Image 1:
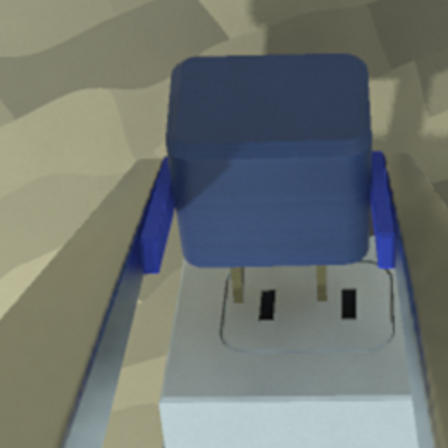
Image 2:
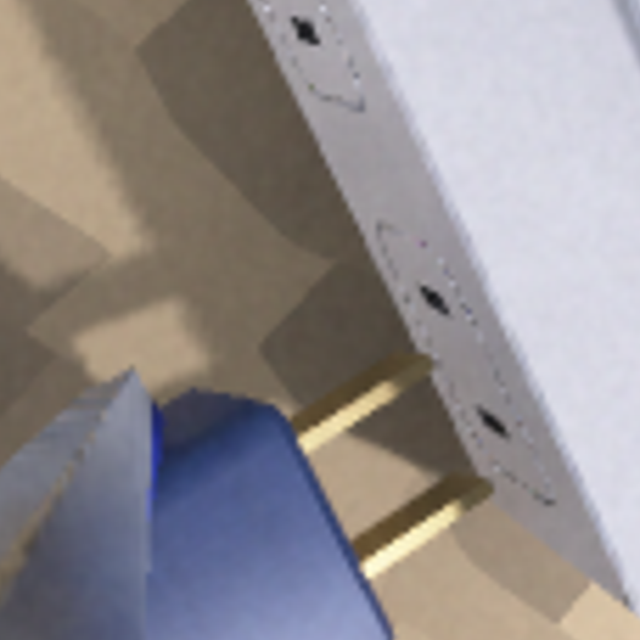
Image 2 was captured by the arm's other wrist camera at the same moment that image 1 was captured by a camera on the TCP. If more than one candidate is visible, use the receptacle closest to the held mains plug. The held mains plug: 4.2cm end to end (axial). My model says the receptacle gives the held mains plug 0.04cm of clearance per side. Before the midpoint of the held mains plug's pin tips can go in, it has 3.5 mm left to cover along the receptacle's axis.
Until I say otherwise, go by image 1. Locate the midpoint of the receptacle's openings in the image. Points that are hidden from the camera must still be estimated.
(308, 304)
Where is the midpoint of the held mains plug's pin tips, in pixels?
(280, 287)
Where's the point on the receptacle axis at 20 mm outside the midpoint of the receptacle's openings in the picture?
(303, 201)
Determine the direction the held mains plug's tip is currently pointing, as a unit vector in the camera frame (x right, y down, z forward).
[0.01, 0.68, 0.73]
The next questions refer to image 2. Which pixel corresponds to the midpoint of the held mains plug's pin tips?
(447, 420)
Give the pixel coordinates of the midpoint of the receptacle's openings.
(463, 361)
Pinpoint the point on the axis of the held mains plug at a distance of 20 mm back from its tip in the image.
(268, 537)
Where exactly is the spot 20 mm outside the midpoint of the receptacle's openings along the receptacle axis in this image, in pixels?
(267, 472)
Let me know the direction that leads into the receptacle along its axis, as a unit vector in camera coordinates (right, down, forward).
[0.87, -0.49, 0.10]
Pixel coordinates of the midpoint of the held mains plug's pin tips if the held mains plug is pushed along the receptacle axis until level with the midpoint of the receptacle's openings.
(481, 400)
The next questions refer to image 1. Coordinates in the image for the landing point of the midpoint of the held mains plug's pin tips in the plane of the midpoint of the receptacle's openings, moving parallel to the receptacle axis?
(281, 304)
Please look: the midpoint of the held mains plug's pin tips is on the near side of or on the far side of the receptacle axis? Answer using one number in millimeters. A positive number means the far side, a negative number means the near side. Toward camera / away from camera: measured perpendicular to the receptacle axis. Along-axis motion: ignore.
0.5
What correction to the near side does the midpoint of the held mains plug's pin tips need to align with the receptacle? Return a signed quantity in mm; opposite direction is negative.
0.5
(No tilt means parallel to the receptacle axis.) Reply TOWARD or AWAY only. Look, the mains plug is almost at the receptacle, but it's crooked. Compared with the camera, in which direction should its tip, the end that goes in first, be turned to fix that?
TOWARD
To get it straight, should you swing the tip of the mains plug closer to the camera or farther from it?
closer
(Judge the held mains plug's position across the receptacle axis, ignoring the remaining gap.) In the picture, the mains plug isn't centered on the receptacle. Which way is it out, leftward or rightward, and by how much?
Leftward, 4.1 mm
